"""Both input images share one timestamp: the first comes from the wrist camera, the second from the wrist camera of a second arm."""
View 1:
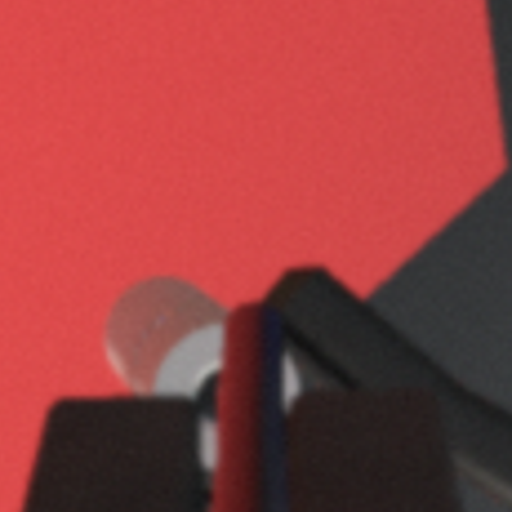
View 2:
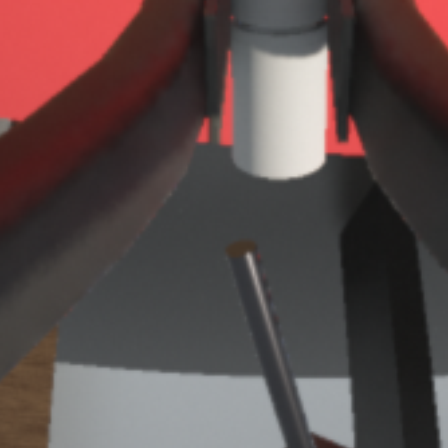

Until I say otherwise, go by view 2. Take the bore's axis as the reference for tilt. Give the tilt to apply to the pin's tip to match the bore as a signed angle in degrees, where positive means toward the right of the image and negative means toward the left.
+12.8°
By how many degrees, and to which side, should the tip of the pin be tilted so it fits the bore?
12.8° to the right
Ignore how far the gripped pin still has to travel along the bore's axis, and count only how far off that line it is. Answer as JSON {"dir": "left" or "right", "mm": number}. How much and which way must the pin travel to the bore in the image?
{"dir": "right", "mm": 5.0}
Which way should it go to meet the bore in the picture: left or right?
Right
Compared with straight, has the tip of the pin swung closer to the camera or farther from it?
farther
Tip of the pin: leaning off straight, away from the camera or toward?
Away
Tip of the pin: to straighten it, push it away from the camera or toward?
Toward
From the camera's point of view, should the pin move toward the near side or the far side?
Toward the near side.
